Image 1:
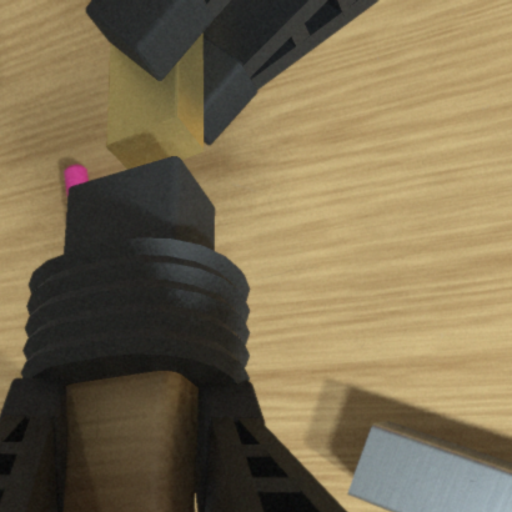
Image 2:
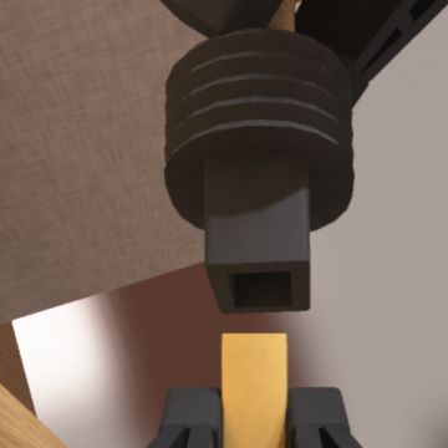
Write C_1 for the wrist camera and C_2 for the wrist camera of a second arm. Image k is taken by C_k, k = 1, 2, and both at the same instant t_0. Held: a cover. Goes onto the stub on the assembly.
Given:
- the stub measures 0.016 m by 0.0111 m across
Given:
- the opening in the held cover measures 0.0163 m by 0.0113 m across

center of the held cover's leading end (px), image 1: (142, 198)
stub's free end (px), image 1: (155, 148)
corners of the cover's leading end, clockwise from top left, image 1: (65, 186), (178, 153), (217, 209), (113, 235)
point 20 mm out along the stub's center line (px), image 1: (153, 239)
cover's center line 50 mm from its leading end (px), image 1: (131, 452)
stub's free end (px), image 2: (254, 347)
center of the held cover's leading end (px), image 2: (261, 290)
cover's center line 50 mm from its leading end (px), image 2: (259, 49)
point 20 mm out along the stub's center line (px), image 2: (254, 241)
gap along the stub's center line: 11 mm
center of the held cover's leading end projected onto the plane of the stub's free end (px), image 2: (261, 349)
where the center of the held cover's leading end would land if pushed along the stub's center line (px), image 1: (143, 148)

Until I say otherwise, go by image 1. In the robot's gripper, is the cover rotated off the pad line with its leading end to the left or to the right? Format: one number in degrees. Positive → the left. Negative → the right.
-2

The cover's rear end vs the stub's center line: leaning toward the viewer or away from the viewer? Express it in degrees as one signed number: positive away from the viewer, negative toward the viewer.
1

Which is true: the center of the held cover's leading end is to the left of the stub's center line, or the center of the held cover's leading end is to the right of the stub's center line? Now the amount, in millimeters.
left, 2 mm

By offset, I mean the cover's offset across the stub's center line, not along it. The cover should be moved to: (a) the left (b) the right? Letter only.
b

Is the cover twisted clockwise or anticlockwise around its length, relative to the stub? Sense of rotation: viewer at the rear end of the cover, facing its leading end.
clockwise

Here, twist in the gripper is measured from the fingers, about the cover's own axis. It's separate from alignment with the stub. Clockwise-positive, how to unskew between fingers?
+28°

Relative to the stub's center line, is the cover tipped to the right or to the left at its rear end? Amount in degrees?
left, 1°

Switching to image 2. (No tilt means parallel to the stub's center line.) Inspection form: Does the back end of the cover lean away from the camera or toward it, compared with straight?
The back end leans 2° away from the camera.

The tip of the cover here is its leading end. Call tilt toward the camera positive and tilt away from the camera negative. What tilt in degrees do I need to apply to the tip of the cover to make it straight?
-2°
